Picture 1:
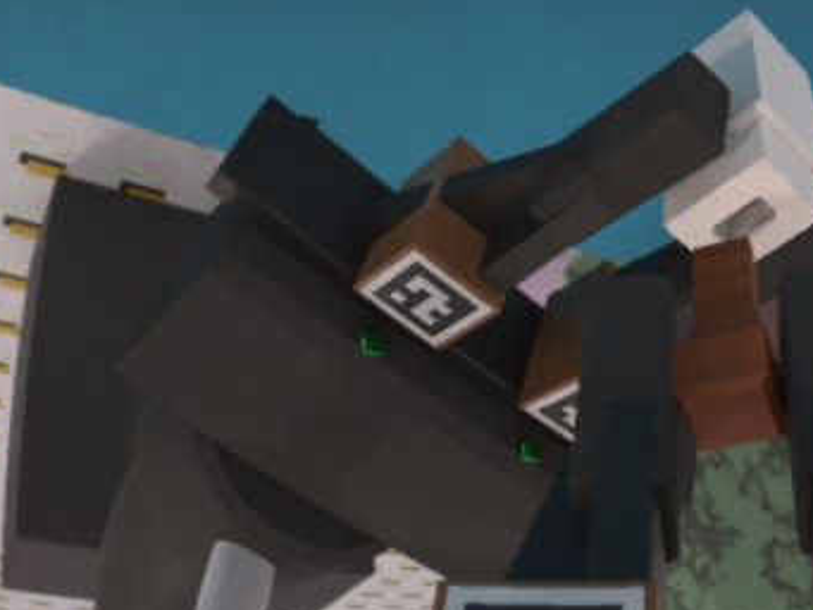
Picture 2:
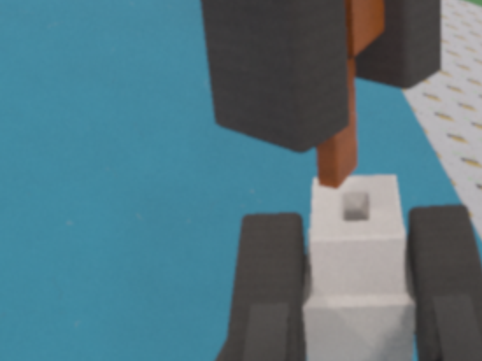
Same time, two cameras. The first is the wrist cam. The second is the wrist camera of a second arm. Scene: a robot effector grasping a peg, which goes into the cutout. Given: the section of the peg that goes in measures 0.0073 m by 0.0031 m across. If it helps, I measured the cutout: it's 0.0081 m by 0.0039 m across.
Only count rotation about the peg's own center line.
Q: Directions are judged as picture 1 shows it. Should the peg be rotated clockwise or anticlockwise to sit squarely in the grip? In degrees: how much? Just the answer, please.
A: 14 deg clockwise
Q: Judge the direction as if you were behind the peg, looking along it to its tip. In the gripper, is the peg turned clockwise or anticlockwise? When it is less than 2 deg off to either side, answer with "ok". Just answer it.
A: Anticlockwise
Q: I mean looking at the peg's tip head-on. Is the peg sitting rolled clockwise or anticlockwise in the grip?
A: Clockwise
